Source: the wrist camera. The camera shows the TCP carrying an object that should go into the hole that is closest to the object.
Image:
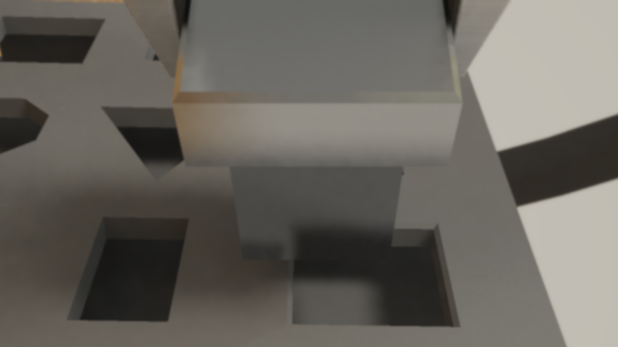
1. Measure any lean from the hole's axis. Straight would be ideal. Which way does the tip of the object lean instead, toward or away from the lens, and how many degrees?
Away from the lens, 18.0°
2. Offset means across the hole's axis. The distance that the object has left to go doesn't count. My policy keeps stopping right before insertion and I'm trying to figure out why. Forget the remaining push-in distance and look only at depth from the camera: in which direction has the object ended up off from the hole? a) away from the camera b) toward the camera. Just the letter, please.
a
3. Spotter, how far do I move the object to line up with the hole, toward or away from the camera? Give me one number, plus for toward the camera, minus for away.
+5.6 mm
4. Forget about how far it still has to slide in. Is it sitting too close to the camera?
No
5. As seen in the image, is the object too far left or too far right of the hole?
Too far left
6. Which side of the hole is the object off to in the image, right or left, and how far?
Left, 10.8 mm
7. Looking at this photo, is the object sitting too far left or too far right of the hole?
It's sitting too far left.
